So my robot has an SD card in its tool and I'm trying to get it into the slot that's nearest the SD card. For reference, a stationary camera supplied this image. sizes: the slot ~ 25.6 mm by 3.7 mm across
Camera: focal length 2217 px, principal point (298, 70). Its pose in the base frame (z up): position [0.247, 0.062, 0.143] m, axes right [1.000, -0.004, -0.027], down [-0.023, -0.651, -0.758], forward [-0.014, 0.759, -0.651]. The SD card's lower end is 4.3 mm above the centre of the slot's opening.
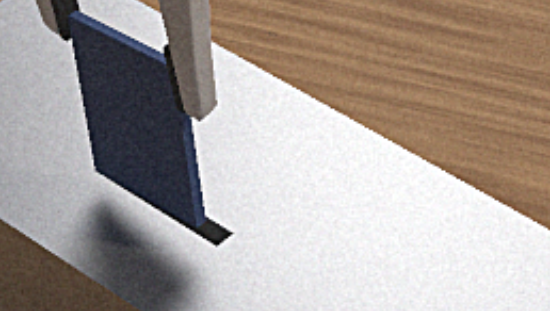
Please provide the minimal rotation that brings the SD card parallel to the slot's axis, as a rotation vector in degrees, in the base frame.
[4, 3, 0]
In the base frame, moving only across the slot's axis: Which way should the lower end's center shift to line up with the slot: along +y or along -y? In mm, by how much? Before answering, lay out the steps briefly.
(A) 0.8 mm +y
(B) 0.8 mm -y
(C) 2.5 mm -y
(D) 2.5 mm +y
Move right ≈ 2.8 mm, along [0.99, 0.11, 0.00]
Move farther from the camera ≈ 2.2 mm, along [-0.11, 0.99, 0.00]
y: 2.8 × 0.11 + 2.2 × 0.99 = 2.5 mm
Answer: D
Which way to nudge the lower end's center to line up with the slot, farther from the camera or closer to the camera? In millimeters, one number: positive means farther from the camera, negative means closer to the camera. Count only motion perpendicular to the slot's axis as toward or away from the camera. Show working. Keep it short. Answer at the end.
Lower end at (149, 196), slot at (168, 204)
Gap along the axis ≈ 4.3 mm
Pushed straight in, it lands at (151, 215)
Its miss has a component of 9.3 px closer to the camera
Scale that way ≈ 4.21 px/mm
Offset = 9.3 / 4.21 = 2.2 mm
Answer: 2.2
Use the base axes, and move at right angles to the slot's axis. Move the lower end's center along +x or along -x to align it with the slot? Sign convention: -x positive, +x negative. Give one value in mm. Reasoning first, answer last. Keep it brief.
Move right ≈ 2.8 mm, along [0.99, 0.11, 0.00]
Move farther from the camera ≈ 2.2 mm, along [-0.11, 0.99, 0.00]
x: 2.8 × 0.99 + 2.2 × -0.11 = 2.5 mm
Answer: -2.5
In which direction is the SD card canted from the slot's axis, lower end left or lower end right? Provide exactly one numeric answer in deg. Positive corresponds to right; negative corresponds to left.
3
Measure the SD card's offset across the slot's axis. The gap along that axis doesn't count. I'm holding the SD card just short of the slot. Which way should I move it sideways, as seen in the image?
Right.
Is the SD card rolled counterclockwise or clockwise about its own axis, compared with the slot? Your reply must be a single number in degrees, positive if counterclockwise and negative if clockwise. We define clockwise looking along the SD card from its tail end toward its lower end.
-1
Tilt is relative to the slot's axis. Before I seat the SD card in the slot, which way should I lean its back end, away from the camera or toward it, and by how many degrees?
Toward the camera, by 5 degrees.
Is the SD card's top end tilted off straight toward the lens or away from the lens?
Away from the lens, 5 degrees.
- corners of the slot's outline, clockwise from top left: (105, 176), (121, 164), (232, 233), (217, 245)
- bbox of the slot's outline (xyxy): [105, 164, 232, 245]
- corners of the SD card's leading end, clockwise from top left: (95, 172), (104, 165), (206, 222), (197, 229)
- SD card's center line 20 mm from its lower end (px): (134, 99)
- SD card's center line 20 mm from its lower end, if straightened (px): (141, 105)
